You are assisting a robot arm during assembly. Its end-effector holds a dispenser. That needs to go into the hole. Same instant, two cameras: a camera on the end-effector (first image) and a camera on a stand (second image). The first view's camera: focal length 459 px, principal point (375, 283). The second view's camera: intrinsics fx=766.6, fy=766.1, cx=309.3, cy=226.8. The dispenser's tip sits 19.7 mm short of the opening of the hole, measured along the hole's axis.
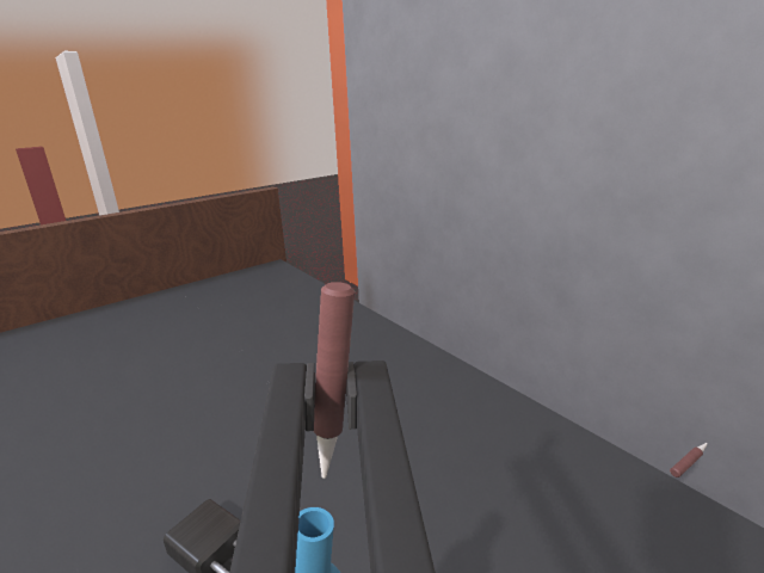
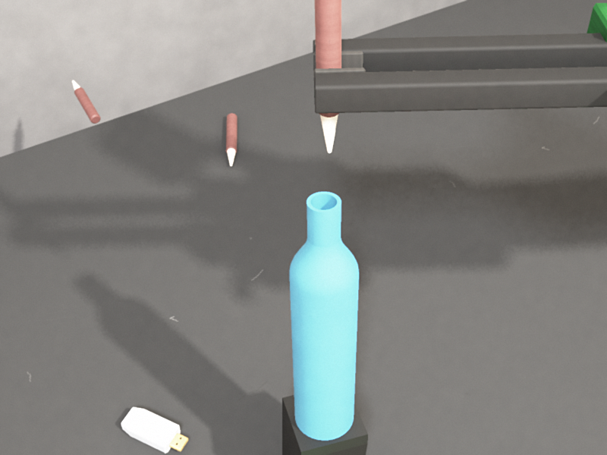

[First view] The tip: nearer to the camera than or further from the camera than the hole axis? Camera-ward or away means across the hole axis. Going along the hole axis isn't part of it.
Nearer
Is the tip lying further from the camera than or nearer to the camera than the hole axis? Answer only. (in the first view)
Nearer
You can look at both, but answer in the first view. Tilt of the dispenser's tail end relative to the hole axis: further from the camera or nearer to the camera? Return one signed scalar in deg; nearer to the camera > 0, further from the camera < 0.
-0.7
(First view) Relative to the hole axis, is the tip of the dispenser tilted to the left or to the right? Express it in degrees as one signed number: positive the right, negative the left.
-0.4
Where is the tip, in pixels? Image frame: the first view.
(324, 476)
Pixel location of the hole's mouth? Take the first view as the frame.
(313, 523)
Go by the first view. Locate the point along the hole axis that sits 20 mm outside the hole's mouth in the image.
(316, 470)
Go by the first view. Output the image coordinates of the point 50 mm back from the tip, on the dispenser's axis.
(336, 312)
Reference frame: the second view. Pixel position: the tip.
(329, 151)
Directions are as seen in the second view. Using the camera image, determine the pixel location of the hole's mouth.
(323, 201)
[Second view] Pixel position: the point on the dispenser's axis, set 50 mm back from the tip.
(328, 11)
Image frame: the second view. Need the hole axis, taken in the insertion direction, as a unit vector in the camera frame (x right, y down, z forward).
[0.01, 0.78, 0.62]
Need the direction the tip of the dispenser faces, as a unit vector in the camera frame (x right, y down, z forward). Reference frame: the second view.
[0.02, 0.79, 0.62]
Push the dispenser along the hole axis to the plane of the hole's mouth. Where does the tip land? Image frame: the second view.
(329, 198)
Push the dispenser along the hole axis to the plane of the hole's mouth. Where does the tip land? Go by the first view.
(320, 529)
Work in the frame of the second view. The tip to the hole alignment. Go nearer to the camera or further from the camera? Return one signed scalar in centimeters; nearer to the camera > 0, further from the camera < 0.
+0.22
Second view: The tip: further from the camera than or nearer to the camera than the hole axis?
Further
